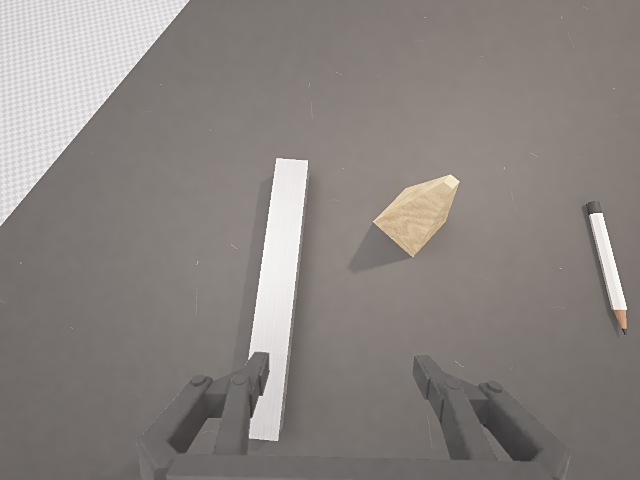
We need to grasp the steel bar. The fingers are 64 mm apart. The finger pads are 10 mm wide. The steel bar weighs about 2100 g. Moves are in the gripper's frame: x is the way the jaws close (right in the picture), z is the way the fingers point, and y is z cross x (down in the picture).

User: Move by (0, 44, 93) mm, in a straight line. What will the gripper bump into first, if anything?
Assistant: Nothing

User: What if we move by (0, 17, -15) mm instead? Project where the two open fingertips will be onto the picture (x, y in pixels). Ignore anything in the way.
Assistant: (262, 424) and (421, 427)

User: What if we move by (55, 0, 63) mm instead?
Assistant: (368, 304) and (463, 306)

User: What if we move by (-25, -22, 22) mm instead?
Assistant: (228, 294) and (352, 297)

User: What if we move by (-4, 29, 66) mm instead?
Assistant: (283, 338) and (373, 340)
